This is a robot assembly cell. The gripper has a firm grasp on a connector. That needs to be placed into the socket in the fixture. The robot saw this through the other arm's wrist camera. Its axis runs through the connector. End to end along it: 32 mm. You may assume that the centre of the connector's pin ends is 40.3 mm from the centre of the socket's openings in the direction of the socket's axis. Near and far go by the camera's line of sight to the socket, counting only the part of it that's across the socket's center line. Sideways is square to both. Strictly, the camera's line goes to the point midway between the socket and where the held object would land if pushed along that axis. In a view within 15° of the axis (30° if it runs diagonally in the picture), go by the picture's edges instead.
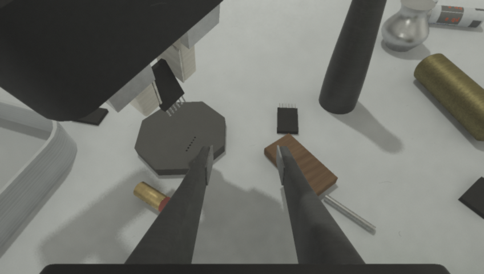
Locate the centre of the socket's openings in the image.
(190, 143)

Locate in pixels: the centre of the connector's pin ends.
(177, 108)

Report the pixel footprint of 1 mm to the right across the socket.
1.4

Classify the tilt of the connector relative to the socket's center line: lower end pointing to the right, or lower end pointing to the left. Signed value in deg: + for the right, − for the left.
11

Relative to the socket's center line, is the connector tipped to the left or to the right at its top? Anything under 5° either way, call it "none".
left

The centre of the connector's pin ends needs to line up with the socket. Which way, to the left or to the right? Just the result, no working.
right

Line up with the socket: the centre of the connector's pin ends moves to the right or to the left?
right

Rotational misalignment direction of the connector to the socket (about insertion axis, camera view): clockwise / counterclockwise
clockwise

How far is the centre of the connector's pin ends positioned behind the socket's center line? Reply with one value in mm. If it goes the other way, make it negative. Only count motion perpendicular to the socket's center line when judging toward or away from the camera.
-3.6

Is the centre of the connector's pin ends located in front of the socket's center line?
yes
